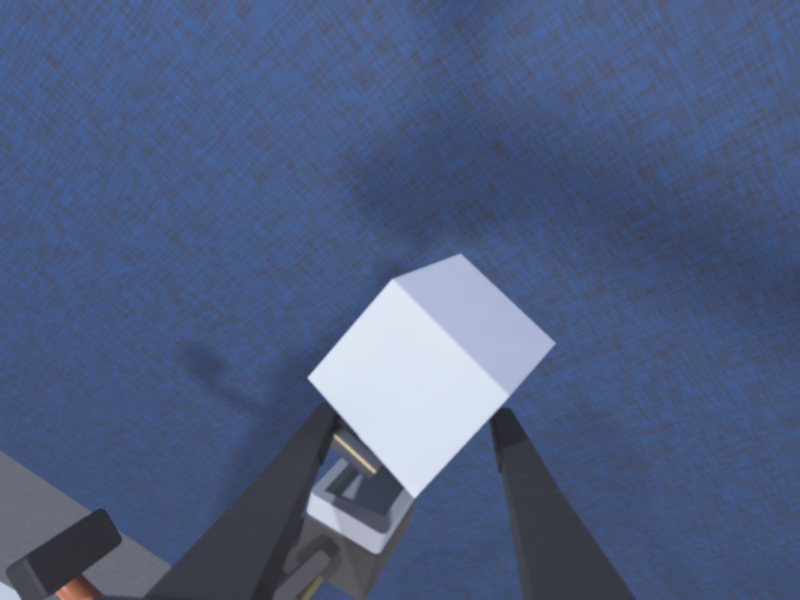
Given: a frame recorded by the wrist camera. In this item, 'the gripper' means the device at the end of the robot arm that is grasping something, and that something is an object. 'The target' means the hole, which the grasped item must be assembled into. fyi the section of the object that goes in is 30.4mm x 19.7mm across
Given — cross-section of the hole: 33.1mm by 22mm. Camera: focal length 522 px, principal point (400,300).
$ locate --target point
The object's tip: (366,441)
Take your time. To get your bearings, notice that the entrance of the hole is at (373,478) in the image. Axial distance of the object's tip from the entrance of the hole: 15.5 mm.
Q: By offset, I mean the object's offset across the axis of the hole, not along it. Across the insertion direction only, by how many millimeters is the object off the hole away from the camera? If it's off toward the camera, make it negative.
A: -0.9 mm
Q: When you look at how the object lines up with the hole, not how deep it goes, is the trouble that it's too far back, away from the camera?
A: No
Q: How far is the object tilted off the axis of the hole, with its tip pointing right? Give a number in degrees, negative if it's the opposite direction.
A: -19
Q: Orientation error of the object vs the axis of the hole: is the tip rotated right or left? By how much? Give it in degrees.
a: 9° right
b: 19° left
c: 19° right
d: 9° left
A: b
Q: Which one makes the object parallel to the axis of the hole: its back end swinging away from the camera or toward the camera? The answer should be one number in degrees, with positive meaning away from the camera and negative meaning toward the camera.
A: 8
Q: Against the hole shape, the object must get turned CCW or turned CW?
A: CCW
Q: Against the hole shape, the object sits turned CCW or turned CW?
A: CW
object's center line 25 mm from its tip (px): (404,399)
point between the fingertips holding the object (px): (414,410)
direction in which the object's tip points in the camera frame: [-0.52, 0.69, 0.50]
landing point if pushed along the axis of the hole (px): (357,475)
